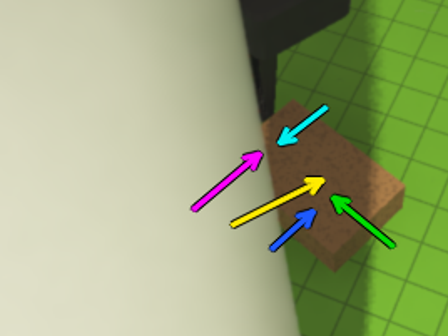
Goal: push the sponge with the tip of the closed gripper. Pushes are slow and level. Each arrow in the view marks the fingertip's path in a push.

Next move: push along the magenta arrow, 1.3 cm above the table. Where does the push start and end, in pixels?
From (194, 208) to (259, 154)

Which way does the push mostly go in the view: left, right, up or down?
right

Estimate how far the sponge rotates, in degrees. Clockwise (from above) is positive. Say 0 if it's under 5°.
25
